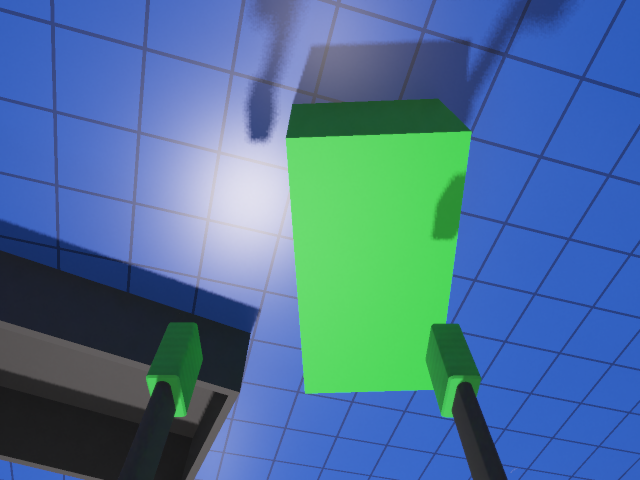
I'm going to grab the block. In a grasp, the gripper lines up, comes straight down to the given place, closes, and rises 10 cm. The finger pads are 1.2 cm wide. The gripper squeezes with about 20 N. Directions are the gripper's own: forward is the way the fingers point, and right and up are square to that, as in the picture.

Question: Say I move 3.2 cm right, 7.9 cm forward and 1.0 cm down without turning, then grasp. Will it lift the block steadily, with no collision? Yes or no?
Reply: No

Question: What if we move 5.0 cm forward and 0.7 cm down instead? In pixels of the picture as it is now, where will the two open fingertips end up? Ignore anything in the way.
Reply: (231, 264) and (398, 265)

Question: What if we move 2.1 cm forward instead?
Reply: (214, 297) and (414, 298)

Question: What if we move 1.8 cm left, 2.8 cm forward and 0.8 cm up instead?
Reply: (161, 265) and (358, 266)

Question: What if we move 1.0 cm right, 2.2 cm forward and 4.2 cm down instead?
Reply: (253, 384) and (426, 384)

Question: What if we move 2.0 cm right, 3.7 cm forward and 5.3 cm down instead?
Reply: (284, 376) and (439, 376)
